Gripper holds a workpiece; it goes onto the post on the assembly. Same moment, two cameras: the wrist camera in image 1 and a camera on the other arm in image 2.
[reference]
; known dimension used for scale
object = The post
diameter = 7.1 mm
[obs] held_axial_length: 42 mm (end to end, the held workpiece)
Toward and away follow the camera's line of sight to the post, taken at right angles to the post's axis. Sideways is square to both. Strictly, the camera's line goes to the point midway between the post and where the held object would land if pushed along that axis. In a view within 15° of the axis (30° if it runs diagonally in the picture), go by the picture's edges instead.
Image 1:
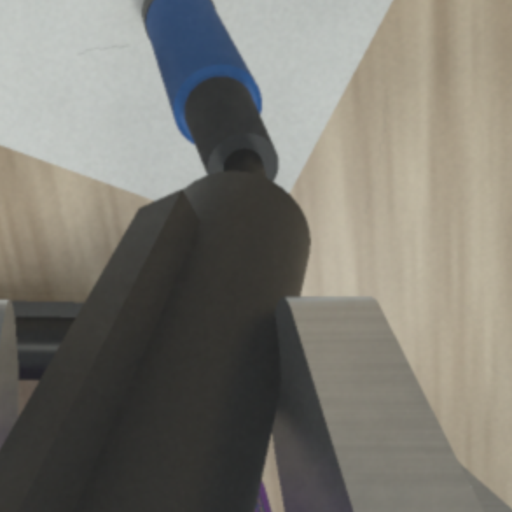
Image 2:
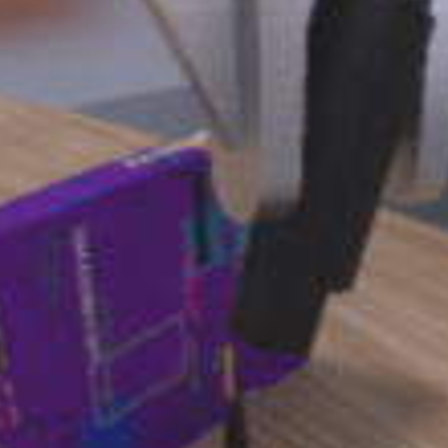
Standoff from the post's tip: 8.1 mm
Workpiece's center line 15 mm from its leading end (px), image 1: (198, 342)
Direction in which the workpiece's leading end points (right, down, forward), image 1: [0.29, -0.46, 0.84]
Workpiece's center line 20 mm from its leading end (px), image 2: (314, 176)
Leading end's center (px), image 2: (268, 339)
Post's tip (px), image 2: (234, 398)
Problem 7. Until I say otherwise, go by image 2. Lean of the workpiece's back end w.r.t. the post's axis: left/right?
Right
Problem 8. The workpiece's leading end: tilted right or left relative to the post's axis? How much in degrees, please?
16° left
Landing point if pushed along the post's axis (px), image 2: (268, 398)
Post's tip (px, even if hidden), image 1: (263, 215)
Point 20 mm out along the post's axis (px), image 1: (320, 349)
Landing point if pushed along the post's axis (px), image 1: (220, 192)
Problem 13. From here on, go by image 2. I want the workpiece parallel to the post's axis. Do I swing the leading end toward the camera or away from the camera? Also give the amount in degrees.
8° away
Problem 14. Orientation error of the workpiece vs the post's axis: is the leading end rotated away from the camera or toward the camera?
Toward
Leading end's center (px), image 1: (236, 238)
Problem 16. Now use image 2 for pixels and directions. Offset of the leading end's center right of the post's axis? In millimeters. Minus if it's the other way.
4.2
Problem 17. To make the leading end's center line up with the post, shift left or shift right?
Left
